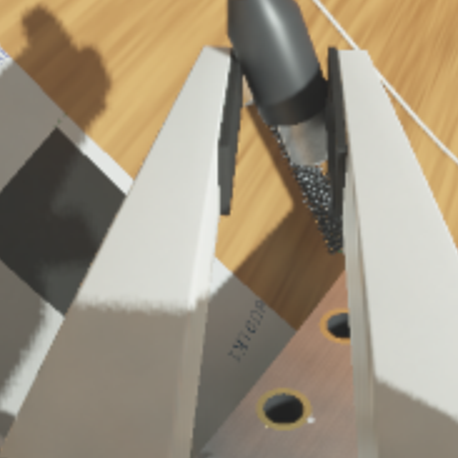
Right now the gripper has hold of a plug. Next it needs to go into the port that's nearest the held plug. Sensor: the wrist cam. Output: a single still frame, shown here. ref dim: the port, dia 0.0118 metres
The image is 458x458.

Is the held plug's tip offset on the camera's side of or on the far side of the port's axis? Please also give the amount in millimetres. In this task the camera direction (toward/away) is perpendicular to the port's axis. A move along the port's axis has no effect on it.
far side, 7.0 mm
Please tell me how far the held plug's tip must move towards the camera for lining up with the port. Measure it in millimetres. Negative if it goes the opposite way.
7.0
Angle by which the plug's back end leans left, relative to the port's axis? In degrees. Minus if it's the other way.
19.9
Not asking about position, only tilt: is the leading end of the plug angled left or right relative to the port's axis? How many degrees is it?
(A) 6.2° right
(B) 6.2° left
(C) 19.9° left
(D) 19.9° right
D
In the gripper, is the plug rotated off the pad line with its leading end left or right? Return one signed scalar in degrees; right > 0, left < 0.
19.9
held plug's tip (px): (314, 156)
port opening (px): (283, 408)
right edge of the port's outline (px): (304, 409)
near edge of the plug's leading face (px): (314, 165)
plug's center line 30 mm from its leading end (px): (271, 42)
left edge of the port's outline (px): (263, 407)
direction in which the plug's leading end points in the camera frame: [0.33, 0.85, 0.42]
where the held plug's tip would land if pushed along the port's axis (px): (301, 391)
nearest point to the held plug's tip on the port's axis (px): (292, 172)
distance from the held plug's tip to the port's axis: 8.5 mm
